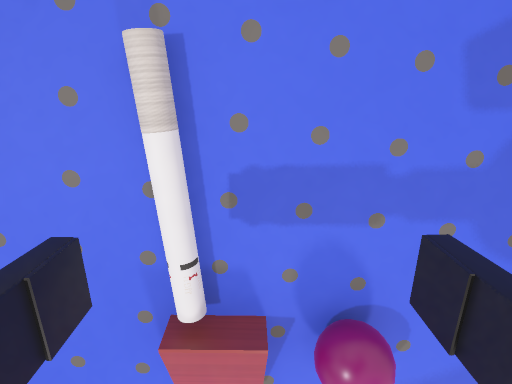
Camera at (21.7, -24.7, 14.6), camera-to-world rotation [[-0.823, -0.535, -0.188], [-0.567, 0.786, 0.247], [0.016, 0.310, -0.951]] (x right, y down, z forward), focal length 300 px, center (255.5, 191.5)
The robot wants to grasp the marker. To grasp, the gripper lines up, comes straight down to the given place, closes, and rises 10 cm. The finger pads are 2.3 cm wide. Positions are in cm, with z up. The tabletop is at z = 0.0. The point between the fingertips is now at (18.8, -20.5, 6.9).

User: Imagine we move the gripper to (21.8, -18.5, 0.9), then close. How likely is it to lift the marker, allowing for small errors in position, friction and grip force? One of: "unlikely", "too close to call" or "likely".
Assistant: too close to call

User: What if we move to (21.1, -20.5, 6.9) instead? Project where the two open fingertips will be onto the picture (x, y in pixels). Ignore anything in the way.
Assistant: (10, 233) and (357, 230)

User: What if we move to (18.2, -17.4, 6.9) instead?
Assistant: (62, 350) and (362, 346)
